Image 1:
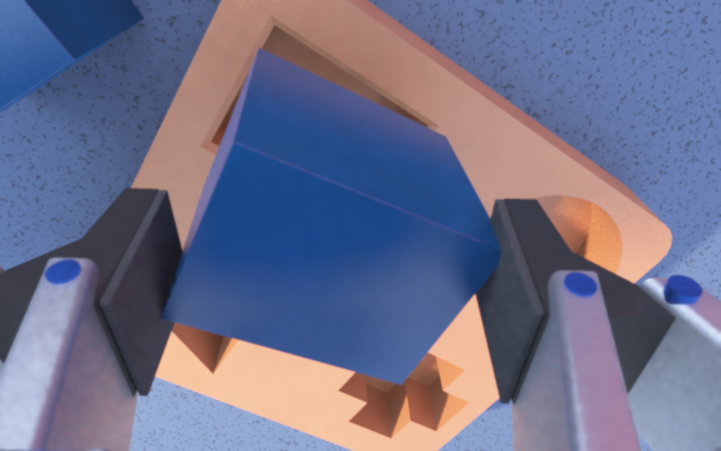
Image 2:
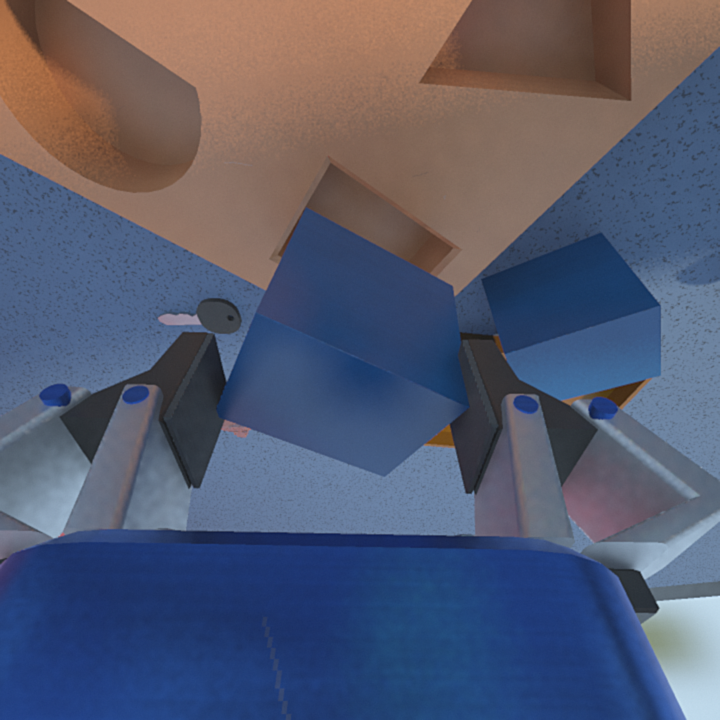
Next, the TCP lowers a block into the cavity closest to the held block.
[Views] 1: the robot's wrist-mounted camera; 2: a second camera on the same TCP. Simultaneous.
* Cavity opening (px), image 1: (319, 136)
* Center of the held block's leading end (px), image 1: (324, 159)
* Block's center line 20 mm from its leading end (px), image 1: (327, 200)
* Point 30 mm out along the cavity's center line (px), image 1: (314, 183)
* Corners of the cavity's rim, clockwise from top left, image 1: (273, 26), (429, 127), (355, 224), (209, 144)
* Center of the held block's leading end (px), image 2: (354, 294)
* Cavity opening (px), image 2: (363, 254)
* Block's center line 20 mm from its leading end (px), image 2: (347, 333)
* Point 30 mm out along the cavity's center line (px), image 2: (360, 305)
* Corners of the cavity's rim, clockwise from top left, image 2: (329, 164), (454, 251), (388, 320), (276, 257)
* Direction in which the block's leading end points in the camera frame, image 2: [0.10, -0.69, 0.72]
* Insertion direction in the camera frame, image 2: [0.04, -0.72, 0.70]
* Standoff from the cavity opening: 21 mm
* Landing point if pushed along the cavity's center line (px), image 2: (357, 259)
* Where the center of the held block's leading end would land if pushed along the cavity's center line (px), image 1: (326, 128)
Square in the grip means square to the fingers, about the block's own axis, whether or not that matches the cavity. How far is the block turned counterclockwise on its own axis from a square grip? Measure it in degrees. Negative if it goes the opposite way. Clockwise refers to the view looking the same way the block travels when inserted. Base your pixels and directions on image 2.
-25.7
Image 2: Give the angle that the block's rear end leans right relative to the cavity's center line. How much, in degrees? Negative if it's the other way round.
-3.3
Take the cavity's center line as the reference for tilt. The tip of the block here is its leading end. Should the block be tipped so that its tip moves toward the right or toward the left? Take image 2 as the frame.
Its tip should move toward the left.
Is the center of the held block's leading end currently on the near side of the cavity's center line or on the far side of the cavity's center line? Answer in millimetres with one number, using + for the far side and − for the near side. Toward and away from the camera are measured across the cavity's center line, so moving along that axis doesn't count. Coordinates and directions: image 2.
2
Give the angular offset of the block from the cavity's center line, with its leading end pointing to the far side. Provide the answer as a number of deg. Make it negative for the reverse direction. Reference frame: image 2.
1.7
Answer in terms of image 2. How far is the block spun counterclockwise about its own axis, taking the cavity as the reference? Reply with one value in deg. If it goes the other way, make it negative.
6.2
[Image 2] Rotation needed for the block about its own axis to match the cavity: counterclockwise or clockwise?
Clockwise
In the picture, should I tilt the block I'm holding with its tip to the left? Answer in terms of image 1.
No
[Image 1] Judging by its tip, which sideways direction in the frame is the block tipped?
Left
